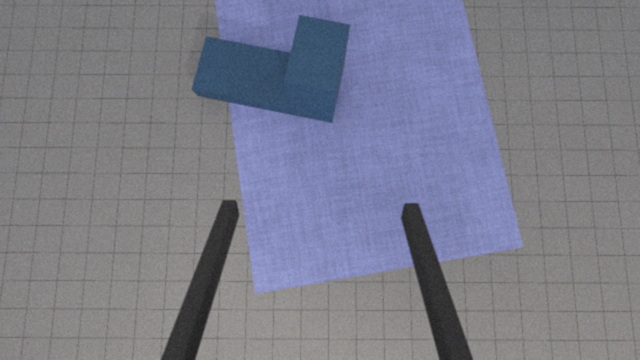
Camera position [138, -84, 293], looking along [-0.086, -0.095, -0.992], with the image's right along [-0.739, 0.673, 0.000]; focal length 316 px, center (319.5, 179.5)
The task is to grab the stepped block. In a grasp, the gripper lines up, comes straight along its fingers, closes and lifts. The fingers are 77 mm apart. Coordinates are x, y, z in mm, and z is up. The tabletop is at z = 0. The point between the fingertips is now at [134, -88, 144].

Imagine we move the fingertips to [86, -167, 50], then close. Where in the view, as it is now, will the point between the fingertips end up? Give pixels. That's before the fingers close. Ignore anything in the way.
[299, 98]

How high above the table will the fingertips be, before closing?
50 mm

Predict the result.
It slips out as the fingers close.
